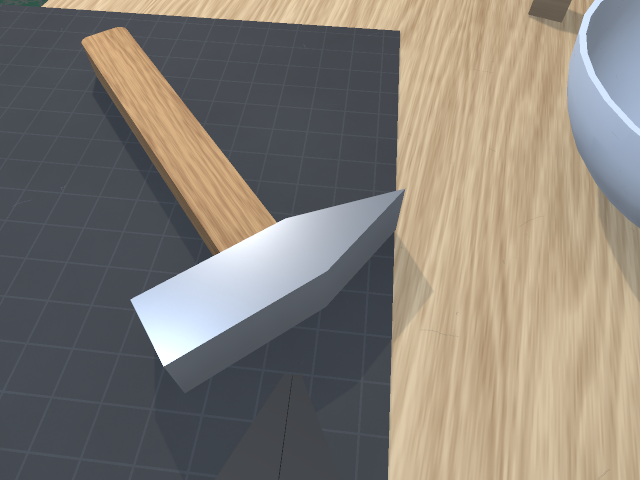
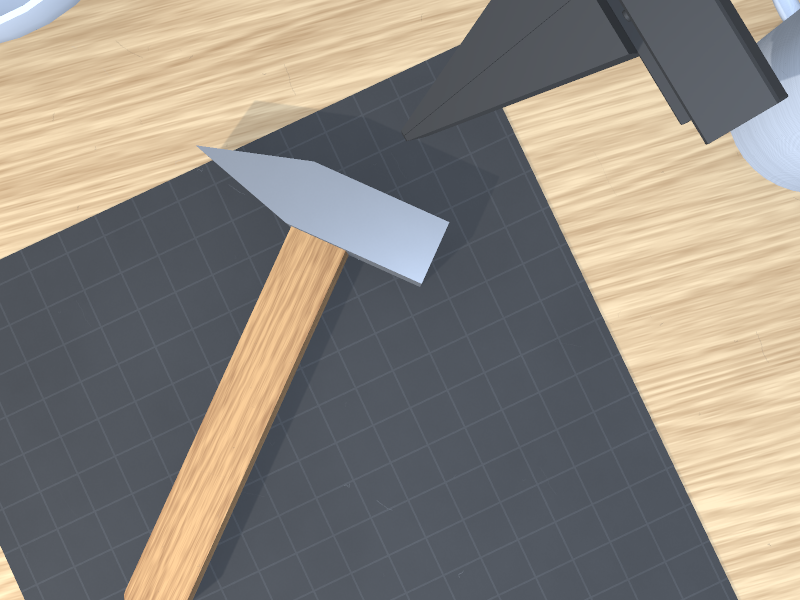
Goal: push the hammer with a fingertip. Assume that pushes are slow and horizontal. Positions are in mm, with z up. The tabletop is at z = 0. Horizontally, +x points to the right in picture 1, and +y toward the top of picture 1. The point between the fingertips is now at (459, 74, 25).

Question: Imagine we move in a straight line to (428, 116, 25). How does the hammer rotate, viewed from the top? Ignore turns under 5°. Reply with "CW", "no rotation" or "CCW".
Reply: CW
